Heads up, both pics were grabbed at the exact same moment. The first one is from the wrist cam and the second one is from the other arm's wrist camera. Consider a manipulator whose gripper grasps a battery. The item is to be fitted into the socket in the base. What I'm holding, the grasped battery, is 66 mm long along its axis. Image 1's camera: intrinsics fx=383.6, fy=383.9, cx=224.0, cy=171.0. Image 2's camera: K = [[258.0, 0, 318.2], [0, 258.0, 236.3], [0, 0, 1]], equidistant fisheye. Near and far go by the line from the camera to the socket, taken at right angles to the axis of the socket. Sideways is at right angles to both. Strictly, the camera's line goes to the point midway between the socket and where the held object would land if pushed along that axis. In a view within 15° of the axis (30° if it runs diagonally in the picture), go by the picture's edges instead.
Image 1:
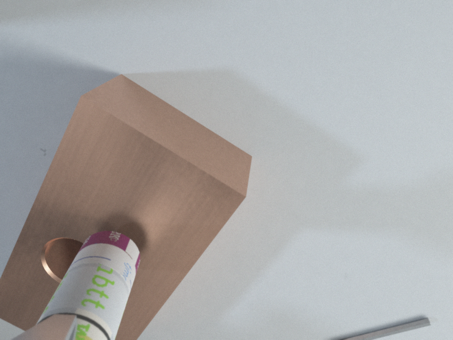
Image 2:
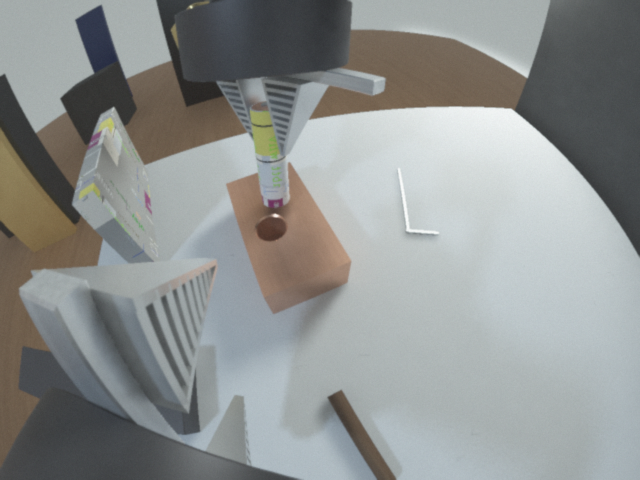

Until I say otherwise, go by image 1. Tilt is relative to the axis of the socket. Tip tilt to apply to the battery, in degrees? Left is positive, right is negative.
-5°

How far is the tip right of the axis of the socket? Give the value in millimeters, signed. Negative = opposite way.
+9.0

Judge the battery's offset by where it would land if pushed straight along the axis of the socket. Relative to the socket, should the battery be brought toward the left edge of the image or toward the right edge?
It should be brought toward the left edge.

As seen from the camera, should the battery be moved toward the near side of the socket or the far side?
far

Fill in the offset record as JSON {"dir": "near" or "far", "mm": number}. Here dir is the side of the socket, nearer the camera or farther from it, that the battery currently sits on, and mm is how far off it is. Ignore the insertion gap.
{"dir": "near", "mm": 17.8}

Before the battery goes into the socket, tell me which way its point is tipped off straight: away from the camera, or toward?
Away

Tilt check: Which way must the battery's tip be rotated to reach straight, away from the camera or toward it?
The tip must be rotated 6° toward the camera.
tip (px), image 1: (111, 255)
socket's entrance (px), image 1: (71, 263)
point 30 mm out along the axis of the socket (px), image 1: (18, 334)
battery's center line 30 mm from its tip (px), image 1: (78, 329)
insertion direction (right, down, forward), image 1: [0.12, -0.42, 0.90]
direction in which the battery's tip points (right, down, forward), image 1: [0.00, -0.40, 0.92]
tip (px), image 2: (275, 199)
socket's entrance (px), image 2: (271, 227)
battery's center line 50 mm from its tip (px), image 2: (268, 130)
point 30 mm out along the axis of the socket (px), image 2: (262, 194)
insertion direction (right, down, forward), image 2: [0.02, 0.57, 0.82]
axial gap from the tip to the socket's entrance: 5.3 mm
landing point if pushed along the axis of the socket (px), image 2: (277, 204)
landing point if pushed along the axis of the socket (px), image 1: (117, 245)
